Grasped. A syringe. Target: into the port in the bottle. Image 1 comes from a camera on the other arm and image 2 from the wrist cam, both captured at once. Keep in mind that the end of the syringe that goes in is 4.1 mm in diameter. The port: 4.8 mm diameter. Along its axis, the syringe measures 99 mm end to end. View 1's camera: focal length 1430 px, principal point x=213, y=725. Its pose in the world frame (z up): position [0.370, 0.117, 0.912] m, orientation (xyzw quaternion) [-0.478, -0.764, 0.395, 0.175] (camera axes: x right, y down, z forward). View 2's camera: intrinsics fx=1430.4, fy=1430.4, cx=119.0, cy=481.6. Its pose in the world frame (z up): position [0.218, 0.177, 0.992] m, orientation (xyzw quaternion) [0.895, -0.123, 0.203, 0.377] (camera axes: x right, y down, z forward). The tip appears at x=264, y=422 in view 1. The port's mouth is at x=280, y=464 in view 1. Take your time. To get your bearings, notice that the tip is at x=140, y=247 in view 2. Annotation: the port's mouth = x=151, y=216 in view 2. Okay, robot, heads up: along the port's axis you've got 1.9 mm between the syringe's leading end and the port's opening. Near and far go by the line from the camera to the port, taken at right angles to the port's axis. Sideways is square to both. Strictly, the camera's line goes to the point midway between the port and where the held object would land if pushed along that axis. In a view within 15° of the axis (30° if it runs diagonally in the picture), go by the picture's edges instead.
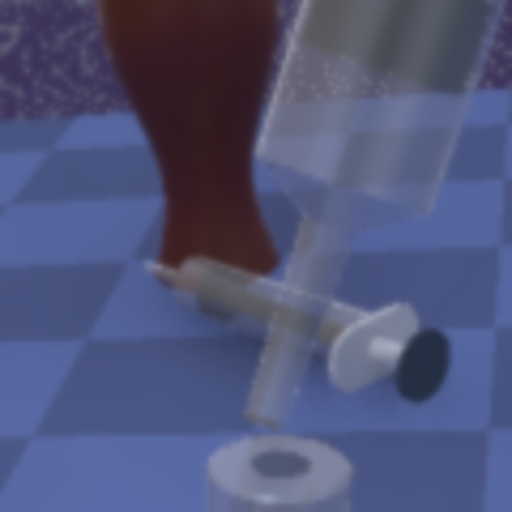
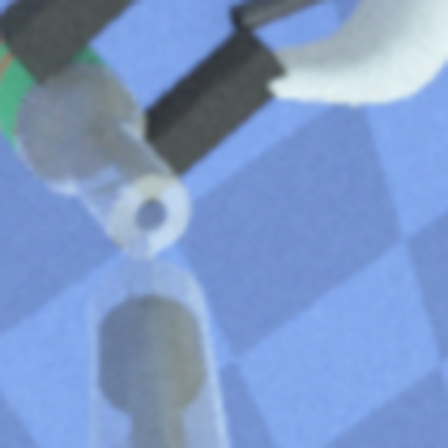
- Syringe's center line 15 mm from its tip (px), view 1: x=327, y=231
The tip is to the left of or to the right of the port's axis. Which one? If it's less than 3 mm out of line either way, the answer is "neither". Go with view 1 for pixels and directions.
neither
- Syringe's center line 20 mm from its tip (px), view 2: x=147, y=317
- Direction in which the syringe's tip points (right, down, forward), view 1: [-0.30, 0.87, 0.39]
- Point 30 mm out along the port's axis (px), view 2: x=252, y=338
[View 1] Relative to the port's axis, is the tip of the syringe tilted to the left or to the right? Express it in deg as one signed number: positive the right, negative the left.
-16
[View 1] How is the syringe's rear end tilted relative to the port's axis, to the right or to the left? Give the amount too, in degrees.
16° right
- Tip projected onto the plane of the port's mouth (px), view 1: x=263, y=444
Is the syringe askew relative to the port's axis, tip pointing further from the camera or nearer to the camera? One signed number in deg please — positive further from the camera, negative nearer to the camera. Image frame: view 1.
-13
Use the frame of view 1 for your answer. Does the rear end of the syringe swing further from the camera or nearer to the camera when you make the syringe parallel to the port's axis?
Nearer
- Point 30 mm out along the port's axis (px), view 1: x=299, y=47
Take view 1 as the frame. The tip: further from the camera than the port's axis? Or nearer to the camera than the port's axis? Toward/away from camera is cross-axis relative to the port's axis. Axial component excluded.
Further
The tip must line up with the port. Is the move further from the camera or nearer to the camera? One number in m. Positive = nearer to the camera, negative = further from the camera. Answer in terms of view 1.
0.003
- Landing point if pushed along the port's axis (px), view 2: x=135, y=240
